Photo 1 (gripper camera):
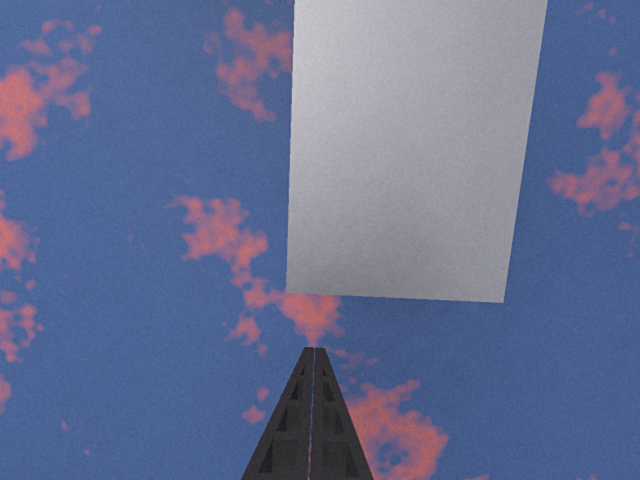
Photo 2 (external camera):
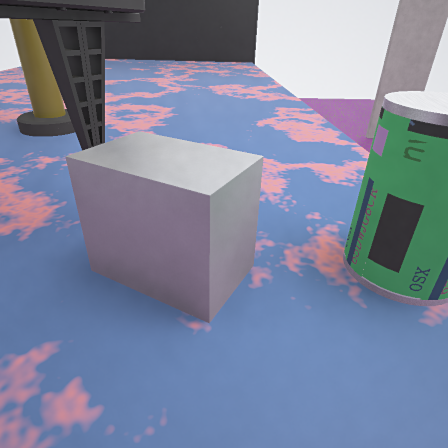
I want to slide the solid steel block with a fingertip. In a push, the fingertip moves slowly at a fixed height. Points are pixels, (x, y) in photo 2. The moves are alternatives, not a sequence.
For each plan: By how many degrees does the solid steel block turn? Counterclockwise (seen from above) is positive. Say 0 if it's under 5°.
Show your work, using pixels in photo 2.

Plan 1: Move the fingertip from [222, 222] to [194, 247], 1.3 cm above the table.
Center of mass: [170, 217]
Looking along the push, its line passes 0.9 cm left of the center of mass.
Pushing on the left turns it clockwise.
Answer: -7

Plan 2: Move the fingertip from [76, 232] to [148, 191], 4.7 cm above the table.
Center of mass: [170, 217]
Looking along the push, its line passes 2.4 cm left of the center of mass.
Pushing on the left turns it clockwise.
Answer: -38
